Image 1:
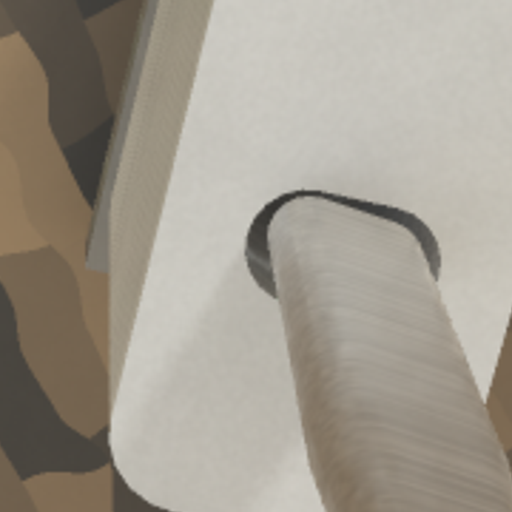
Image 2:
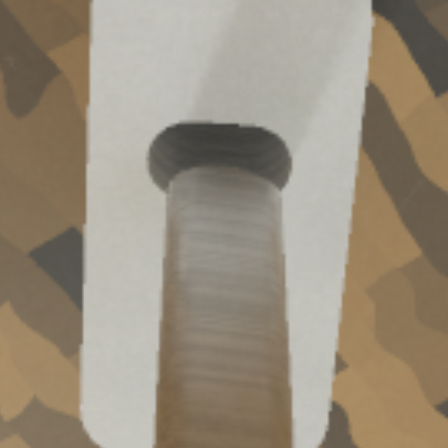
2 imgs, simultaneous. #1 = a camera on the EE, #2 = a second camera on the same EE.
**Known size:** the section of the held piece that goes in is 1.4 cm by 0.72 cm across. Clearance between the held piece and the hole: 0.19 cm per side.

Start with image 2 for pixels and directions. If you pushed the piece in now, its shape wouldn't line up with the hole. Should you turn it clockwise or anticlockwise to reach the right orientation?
Turn it anticlockwise.

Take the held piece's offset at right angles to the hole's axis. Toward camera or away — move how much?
2.2 mm toward the camera.

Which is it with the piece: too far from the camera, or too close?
Too far from the camera, 2.2 mm.

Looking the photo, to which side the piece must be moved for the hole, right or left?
Left

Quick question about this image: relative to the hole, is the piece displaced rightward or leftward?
It's displaced rightward.

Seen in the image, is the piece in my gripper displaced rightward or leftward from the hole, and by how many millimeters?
Rightward, 0.7 mm

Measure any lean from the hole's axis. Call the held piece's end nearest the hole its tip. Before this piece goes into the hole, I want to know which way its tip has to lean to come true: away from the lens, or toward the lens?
Away from the lens
